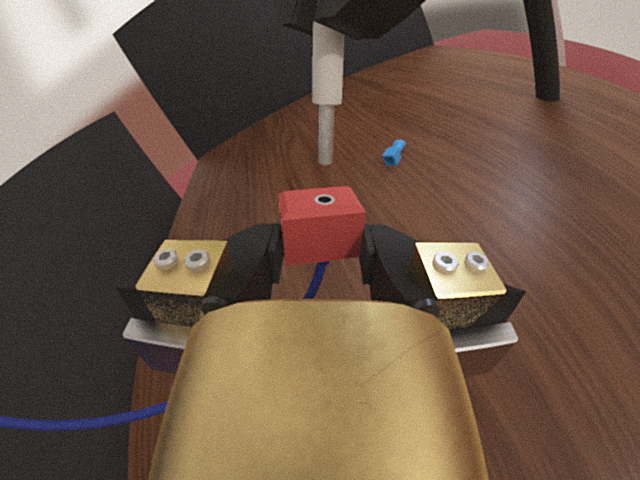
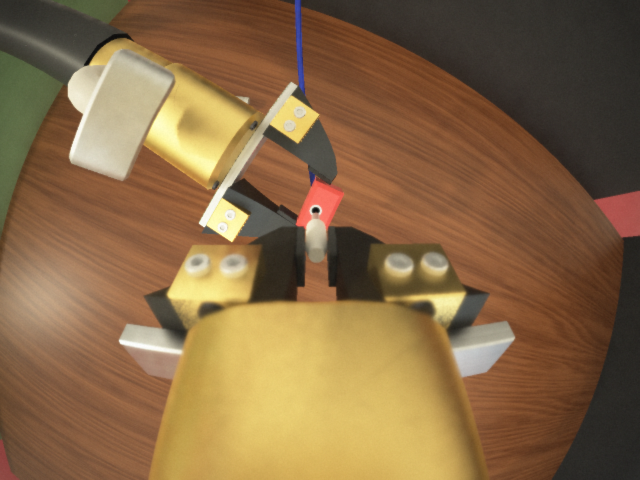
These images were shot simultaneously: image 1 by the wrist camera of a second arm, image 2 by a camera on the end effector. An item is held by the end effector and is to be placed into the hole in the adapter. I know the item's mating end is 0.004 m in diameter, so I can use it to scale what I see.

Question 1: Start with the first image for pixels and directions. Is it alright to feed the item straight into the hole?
Yes. It's lined up and straight, so guide it straight in.
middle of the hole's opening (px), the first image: [324, 199]
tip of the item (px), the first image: [325, 163]
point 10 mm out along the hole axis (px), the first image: [325, 169]
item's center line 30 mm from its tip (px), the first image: [328, 58]
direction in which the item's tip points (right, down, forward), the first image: [-0.02, 0.79, 0.61]
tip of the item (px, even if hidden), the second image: [315, 216]
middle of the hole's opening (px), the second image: [315, 210]
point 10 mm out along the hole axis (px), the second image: [315, 215]
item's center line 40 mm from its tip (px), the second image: [316, 248]
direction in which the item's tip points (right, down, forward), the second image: [-0.02, -0.34, 0.94]
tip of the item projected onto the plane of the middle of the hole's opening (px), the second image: [315, 210]
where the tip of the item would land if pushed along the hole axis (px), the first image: [324, 199]
